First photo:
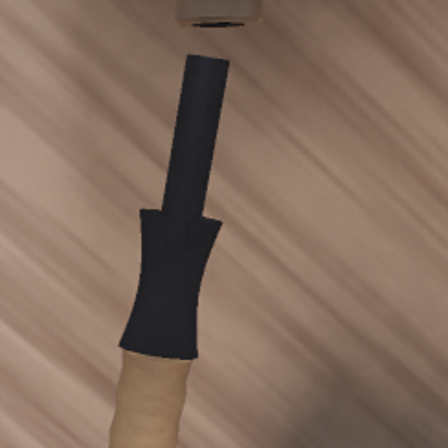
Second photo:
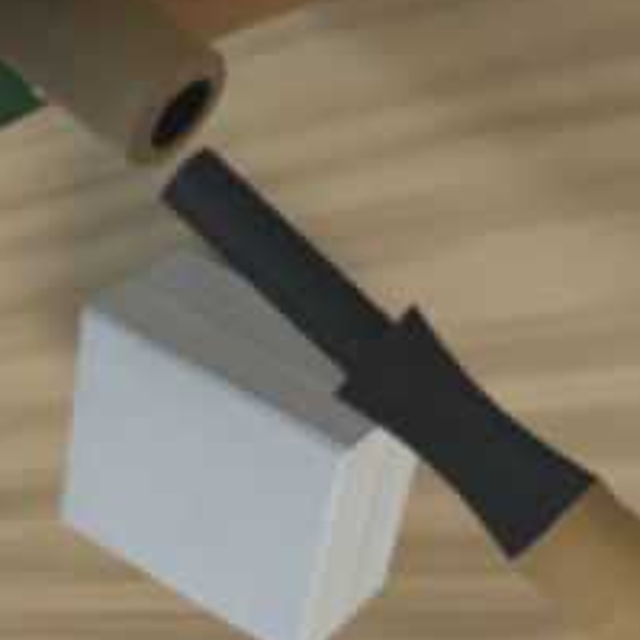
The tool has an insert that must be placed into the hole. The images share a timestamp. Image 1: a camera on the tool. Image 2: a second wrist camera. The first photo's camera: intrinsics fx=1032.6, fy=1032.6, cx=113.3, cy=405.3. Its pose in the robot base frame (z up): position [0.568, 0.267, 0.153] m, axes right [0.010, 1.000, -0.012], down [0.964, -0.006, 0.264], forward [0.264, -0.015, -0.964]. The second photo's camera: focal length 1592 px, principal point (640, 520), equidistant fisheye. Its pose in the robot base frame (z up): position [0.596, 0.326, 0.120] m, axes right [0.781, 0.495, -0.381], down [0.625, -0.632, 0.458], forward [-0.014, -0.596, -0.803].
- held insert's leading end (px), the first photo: (208, 57)
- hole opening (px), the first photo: (218, 24)
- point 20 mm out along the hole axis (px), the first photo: (214, 238)
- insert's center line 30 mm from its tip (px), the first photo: (156, 361)
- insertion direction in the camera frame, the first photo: [-0.01, -0.96, -0.26]
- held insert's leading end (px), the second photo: (184, 172)
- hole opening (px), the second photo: (181, 114)
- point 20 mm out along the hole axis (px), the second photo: (443, 322)
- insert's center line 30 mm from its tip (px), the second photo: (567, 533)
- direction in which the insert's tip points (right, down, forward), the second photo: [-0.72, -0.68, -0.15]
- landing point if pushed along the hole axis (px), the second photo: (146, 141)
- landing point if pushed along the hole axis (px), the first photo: (209, 22)
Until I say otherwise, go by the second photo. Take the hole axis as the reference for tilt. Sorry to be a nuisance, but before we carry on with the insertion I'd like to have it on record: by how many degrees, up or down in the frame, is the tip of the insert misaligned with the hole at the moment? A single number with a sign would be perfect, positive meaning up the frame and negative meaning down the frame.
+5°
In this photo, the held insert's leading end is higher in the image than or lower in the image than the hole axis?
lower
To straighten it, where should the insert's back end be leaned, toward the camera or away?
It should be leaned toward the camera.
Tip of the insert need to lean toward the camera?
No
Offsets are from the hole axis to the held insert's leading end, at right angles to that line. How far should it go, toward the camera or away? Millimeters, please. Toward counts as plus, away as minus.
-1.6 mm
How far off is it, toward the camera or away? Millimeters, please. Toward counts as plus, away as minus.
+1.6 mm
